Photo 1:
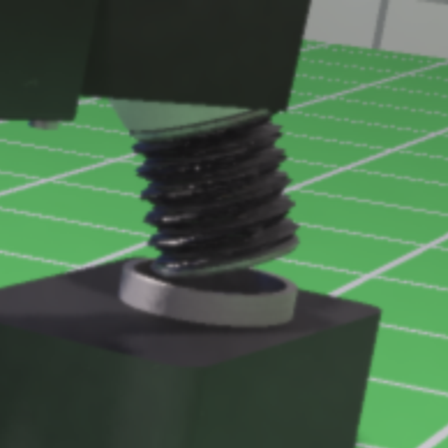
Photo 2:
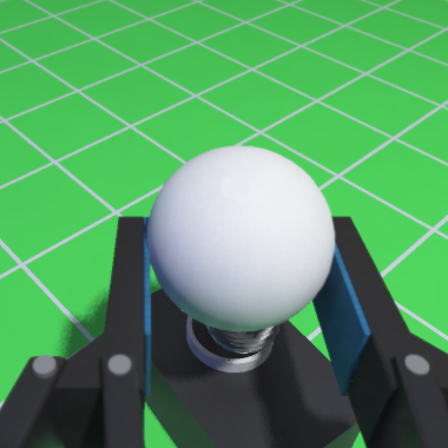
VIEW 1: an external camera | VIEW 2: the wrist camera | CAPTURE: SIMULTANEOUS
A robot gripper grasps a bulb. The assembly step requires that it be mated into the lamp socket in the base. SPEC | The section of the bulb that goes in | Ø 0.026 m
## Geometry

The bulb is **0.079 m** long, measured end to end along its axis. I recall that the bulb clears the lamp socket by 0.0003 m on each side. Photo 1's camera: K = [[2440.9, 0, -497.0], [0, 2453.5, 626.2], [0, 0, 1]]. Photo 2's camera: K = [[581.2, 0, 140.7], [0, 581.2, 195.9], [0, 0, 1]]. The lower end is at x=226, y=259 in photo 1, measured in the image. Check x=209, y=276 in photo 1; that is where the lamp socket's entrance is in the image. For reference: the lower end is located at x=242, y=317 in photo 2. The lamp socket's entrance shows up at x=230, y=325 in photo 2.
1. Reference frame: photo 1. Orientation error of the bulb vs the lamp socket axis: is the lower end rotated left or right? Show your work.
Lower end at x=226, y=259
20 mm back along its center line: x=207, y=146
If it were straight, that would be at x=246, y=144
The difference has a component of 37.7 px left
At about 6.0 px/mm, that's 37.7 / 6.0 = 6.3 mm
Its upper end leans asin(6.3 / 20) = 18° that way, so its lower end points right
Answer: right
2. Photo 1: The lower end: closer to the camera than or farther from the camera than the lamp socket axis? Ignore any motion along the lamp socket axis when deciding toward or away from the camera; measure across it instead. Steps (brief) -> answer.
Photo 1: lower end at x=226, y=259, lamp socket at x=209, y=276
Photo 2: lower end at x=242, y=317, lamp socket at x=230, y=325
Let g be the gap along the axis, d the offset away from photo 1's camera, and s the offset to the right in photo 1
s ≈ 2.3 mm
In photo 1 it looks 3.2 mm out along the axis: 0.98 g + 0.19 d = 3.2
In photo 2 it looks 3.5 mm across the axis (right is positive): -0.95 d + 0.32 s = 3.5
Solving: g = 3.8 mm, d = -2.9 mm
Answer: closer
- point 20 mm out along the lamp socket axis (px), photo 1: x=229, y=162
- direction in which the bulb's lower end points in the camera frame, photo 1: [0.24, 0.94, 0.26]
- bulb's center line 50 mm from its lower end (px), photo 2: x=238, y=247
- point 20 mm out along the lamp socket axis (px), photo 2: x=236, y=287
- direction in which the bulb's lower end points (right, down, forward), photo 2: [0.16, 0.55, 0.82]
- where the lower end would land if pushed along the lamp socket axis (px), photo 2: x=241, y=324
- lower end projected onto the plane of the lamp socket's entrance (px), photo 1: x=222, y=281
